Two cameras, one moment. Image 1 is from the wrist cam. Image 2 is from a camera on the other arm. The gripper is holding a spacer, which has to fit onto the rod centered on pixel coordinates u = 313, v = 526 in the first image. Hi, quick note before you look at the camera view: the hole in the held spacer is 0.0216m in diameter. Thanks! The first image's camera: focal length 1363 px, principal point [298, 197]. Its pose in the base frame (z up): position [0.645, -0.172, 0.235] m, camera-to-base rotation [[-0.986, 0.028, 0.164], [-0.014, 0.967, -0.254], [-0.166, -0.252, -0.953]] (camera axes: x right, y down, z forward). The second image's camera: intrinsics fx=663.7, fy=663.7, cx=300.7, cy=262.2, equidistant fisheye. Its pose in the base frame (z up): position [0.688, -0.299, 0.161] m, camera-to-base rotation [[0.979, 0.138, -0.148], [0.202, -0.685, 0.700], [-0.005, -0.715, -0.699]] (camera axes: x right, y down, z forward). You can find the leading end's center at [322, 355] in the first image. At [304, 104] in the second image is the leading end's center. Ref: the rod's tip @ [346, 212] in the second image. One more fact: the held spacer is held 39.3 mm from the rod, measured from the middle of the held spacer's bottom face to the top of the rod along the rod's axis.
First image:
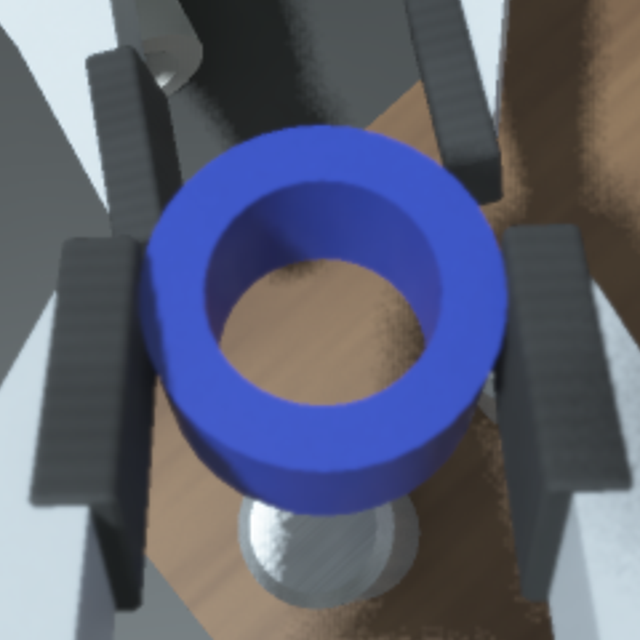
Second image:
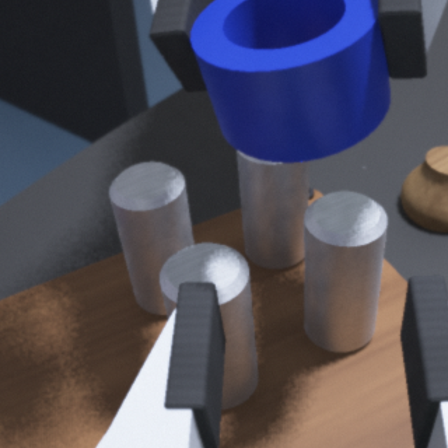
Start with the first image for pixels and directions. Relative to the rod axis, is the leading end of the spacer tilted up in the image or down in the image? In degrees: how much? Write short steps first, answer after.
Leading end at [322, 355]
20 mm back along its center line: [322, 289]
If it were straight, that would be at [289, 324]
The difference has a component of 34.7 px up in the image
At about 10.98 px/mm, that's 34.7 / 10.98 = 3.2 mm
Its tail end leans asin(3.2 / 20) = 9° that way, so its leading end points down in the image
Final answer: Down, 9 degrees

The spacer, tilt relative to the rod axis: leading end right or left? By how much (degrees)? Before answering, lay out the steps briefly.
Leading end at [322, 355]
20 mm back along its center line: [322, 289]
If it were straight, that would be at [289, 324]
The difference has a component of 32.3 px right
At about 10.98 px/mm, that's 32.3 / 10.98 = 2.9 mm
Its tail end leans asin(2.9 / 20) = 8° that way, so its leading end points left
Final answer: Left, 8 degrees

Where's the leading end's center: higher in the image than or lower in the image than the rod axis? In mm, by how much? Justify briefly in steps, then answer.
Leading end at [322, 355], rod at [313, 526]
Gap along the axis ≈ 39.3 mm
Pushed straight on, it lands at [367, 398]
Its miss has a component of 127.5 px up in the image
Scale that way ≈ 7.82 px/mm
Offset = 127.5 / 7.82 = 16.3 mm
Final answer: Higher, 16.3 mm
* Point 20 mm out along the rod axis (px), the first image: [285, 522]
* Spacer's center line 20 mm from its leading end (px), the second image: [283, 15]
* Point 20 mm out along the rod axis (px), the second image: [349, 144]
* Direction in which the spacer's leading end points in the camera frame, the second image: [0.18, 0.61, 0.77]
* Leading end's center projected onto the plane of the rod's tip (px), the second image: [304, 253]

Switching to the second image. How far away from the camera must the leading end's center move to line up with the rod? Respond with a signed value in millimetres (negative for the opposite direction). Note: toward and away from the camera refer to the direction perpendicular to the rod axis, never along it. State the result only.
15.1
